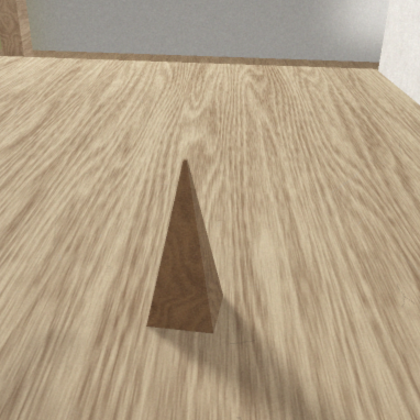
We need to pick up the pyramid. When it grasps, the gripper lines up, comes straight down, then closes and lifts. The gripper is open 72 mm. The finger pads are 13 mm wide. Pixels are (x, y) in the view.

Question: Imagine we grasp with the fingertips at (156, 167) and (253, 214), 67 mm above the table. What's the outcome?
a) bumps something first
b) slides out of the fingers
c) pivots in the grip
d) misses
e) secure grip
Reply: b
